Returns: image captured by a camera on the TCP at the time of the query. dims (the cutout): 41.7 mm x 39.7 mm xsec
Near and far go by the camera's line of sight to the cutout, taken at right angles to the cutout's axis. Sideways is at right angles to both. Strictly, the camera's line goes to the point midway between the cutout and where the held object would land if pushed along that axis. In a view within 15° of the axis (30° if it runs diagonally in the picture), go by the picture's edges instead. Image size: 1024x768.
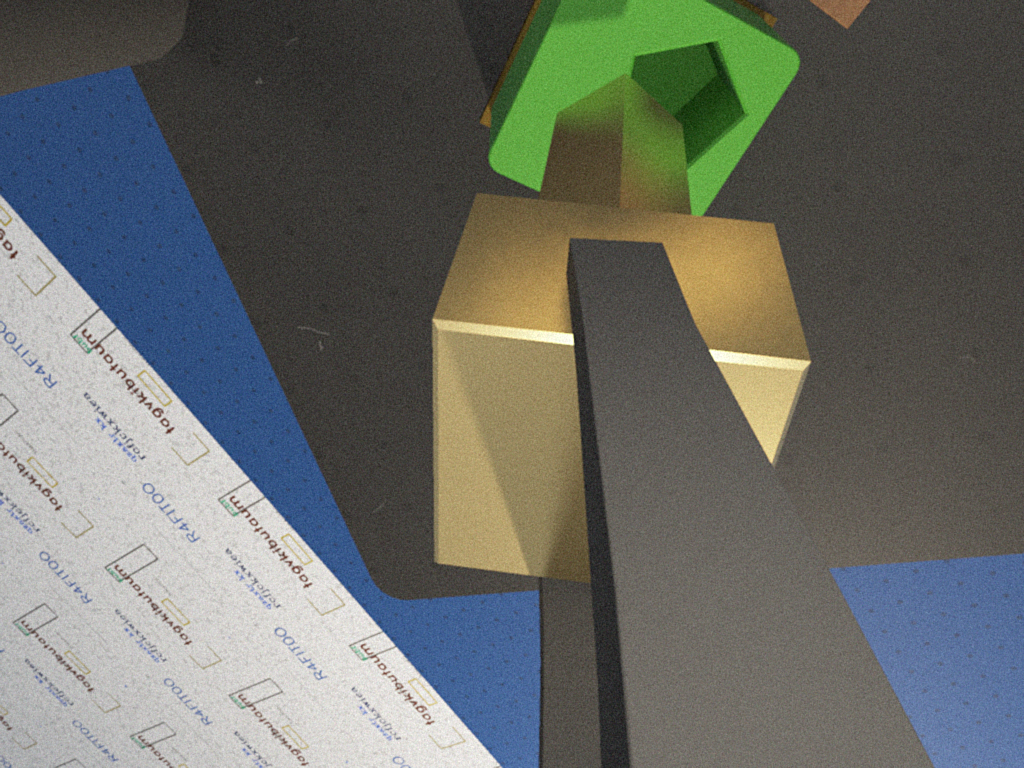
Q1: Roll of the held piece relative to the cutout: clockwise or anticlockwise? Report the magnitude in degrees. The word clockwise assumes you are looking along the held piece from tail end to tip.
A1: anticlockwise, 22.4°

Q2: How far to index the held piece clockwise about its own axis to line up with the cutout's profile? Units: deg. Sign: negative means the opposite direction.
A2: 22.4

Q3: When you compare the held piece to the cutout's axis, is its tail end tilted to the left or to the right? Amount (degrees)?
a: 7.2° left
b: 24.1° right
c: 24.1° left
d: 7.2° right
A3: a

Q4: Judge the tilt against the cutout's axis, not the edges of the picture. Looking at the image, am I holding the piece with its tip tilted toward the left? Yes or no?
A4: No
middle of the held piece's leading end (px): (616, 138)
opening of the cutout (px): (680, 105)
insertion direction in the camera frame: [0.00, -0.59, 0.81]
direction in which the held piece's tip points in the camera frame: [0.12, -0.61, 0.78]
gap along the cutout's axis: 29.1 mm
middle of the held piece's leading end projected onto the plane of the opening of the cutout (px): (607, 107)
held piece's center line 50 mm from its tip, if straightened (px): (637, 208)
